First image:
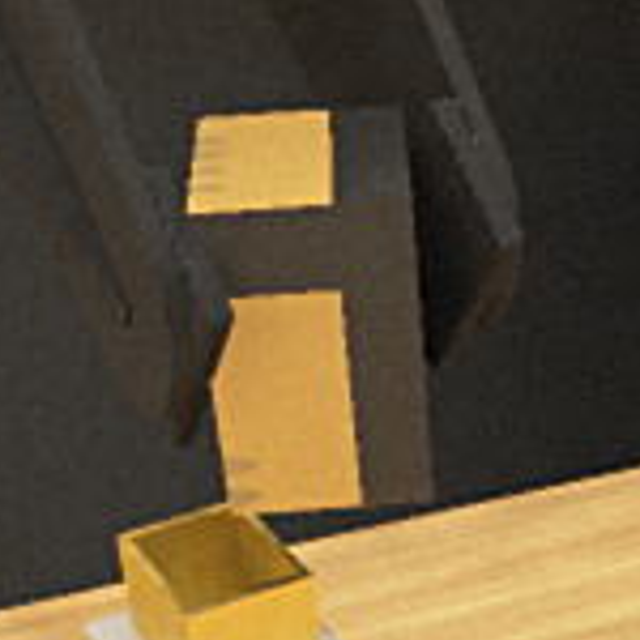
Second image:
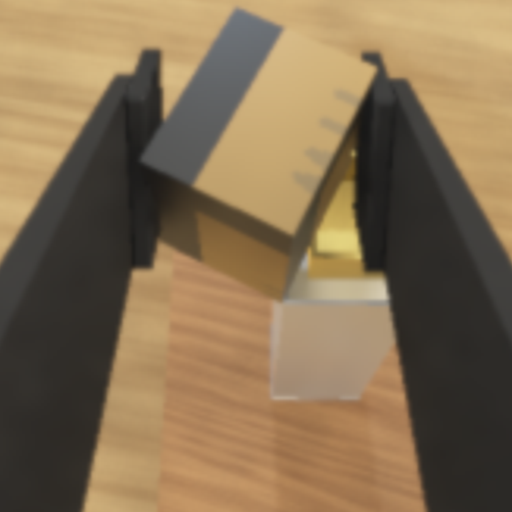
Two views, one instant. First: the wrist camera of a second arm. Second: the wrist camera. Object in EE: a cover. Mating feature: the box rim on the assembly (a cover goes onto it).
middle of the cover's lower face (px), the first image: (331, 449)
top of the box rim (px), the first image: (213, 555)
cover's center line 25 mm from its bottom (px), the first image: (304, 196)
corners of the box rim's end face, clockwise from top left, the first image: (116, 535), (238, 498), (314, 575), (186, 617)
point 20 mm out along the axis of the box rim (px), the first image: (185, 359)
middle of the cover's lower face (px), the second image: (258, 202)
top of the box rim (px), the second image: (354, 202)
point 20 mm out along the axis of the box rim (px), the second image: (369, 147)
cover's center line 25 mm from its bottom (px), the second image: (261, 126)
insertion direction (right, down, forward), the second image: [-0.01, 0.51, 0.86]
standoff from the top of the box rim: 0.58 cm
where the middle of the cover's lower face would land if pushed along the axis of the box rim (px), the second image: (257, 216)
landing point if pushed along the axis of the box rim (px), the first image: (336, 503)
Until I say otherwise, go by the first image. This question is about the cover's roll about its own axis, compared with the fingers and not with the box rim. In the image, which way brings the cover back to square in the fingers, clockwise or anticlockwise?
anticlockwise
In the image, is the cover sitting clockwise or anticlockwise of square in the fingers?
clockwise
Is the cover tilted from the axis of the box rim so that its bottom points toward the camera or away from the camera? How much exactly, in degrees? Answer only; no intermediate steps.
away, 0.2°
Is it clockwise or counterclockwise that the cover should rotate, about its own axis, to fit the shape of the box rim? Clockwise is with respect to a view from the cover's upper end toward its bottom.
counterclockwise
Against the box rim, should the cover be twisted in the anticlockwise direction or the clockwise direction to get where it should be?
anticlockwise
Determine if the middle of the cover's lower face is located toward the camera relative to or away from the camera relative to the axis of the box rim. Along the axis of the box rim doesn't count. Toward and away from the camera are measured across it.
away
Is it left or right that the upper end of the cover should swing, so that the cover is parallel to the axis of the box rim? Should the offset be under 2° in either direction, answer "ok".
ok
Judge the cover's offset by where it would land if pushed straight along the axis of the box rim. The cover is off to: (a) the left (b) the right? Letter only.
b
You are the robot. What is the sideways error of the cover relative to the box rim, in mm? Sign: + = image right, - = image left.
+12.2 mm
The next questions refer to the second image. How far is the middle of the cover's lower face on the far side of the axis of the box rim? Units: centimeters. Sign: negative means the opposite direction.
-0.44
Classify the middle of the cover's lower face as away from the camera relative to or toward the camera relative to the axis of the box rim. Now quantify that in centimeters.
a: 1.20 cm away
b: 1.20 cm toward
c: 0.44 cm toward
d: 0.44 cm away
c
